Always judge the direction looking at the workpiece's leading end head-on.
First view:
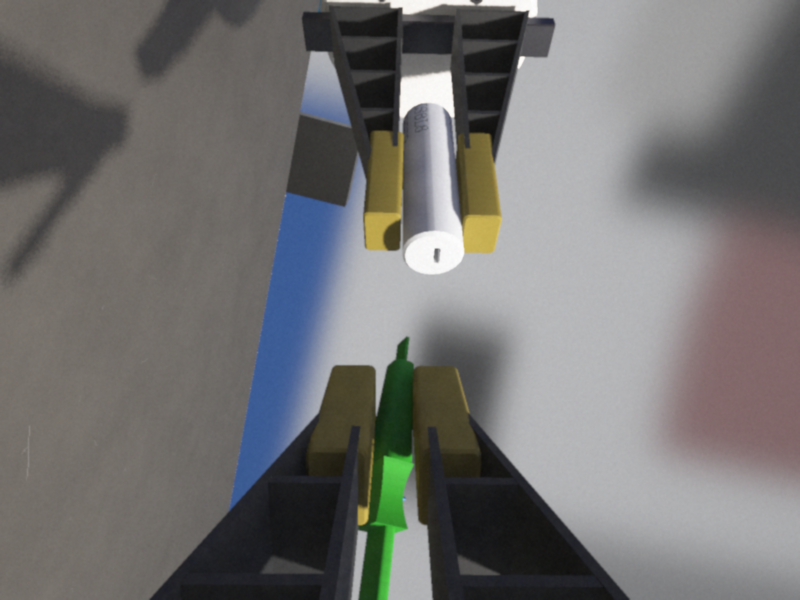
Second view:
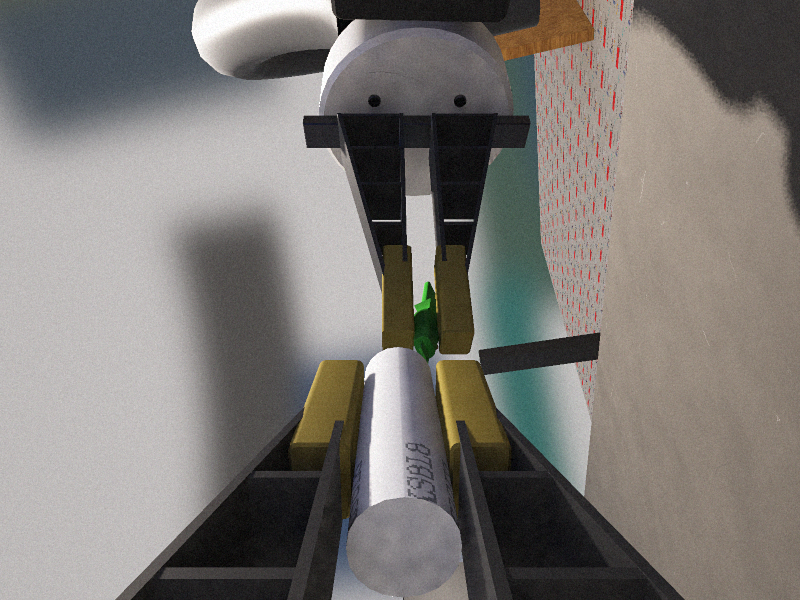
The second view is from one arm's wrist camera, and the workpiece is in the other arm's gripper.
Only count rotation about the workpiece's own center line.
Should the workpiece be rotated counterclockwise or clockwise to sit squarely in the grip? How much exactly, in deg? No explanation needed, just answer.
26° clockwise
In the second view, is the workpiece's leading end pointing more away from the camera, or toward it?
Toward
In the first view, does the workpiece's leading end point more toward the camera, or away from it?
Away
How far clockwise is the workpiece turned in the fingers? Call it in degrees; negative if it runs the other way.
-26
